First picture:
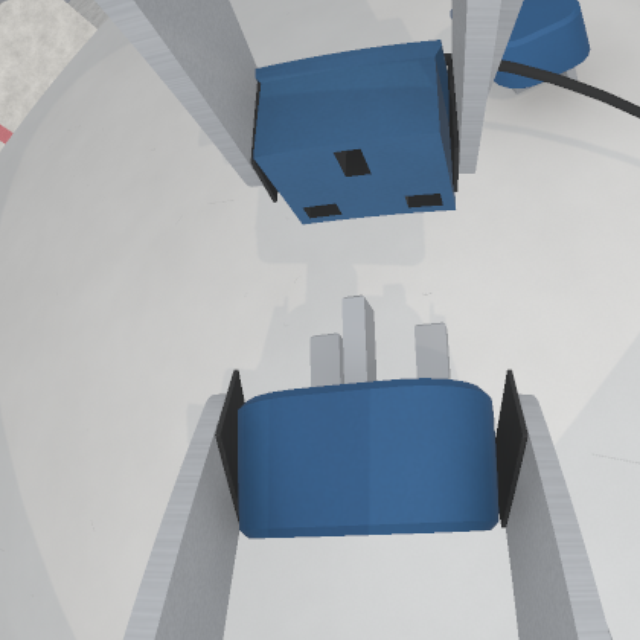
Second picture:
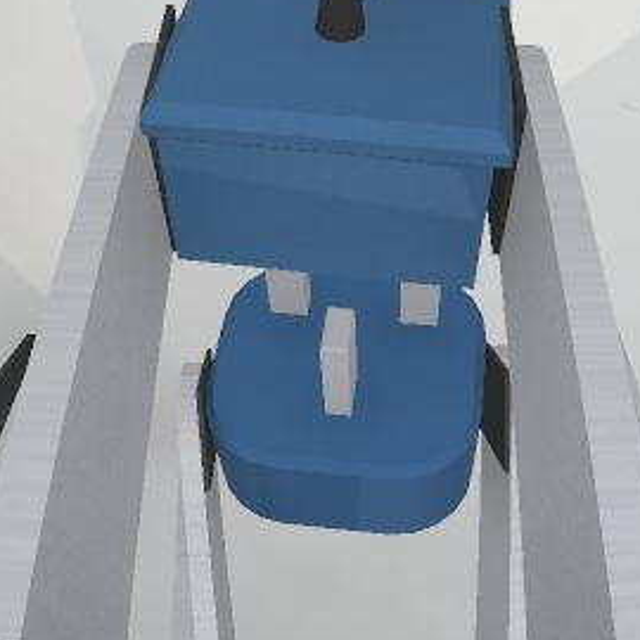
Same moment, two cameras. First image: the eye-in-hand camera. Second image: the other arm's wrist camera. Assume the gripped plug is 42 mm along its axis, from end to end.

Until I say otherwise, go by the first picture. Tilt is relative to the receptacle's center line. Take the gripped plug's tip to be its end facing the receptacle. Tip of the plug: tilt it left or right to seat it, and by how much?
Right by 2°
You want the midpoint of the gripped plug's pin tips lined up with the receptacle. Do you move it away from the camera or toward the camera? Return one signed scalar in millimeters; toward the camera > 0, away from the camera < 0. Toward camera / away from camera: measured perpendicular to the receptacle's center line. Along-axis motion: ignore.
5.3
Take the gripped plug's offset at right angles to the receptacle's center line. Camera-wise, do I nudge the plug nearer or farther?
nearer
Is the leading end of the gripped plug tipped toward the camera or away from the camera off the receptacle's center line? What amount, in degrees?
away, 1 degree
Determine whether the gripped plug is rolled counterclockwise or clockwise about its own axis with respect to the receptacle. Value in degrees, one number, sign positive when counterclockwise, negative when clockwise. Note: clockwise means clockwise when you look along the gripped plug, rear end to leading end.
0
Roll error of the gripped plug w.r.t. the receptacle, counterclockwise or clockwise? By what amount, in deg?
0 degrees
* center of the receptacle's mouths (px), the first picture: [362, 183]
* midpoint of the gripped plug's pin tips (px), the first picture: [367, 316]
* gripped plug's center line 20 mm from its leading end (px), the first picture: [371, 417]
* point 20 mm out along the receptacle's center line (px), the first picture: [361, 272]
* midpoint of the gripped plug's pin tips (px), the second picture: [344, 287]
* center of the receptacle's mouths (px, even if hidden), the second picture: [339, 185]
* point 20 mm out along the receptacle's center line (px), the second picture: [339, 285]
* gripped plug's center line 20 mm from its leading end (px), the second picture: [348, 363]
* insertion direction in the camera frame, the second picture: [0.00, -0.68, -0.73]
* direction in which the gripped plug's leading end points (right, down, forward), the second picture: [-0.04, -0.69, -0.72]
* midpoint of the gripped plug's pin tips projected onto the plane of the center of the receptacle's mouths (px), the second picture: [345, 155]
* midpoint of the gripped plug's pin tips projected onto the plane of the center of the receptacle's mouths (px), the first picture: [368, 196]
